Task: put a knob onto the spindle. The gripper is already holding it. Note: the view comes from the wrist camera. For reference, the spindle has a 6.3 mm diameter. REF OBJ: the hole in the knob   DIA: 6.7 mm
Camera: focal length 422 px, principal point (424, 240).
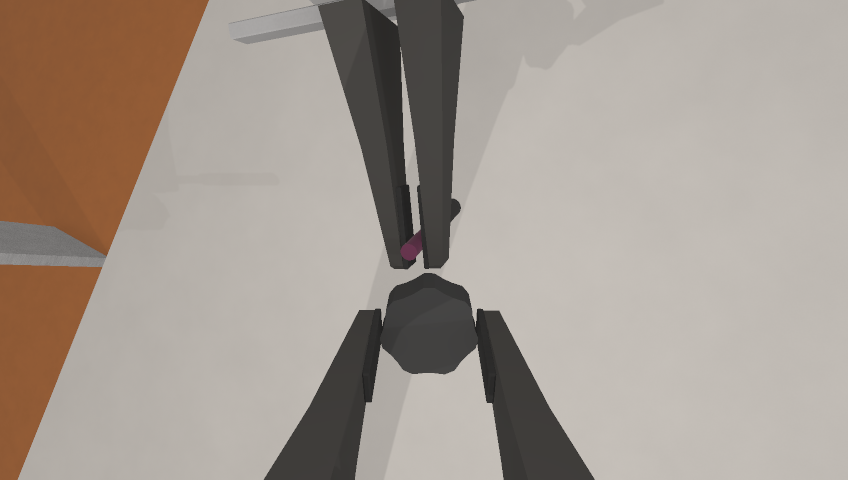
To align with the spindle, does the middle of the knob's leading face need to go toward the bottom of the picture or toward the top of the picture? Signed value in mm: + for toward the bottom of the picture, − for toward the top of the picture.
-21.6
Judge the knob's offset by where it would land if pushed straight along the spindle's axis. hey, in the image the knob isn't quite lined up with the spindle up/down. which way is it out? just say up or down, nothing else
down
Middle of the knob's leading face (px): (428, 315)
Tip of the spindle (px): (408, 252)
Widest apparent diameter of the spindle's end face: 17 px
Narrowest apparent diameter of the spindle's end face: 15 px
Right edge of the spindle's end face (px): (417, 252)
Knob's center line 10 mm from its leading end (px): (428, 329)
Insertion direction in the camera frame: [0.26, -0.28, 0.92]
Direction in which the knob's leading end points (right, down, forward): [0.01, -0.30, 0.95]
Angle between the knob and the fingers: 8 degrees
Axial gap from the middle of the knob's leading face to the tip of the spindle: 5.8 mm
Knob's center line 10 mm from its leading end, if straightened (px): (421, 328)
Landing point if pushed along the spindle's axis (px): (432, 308)
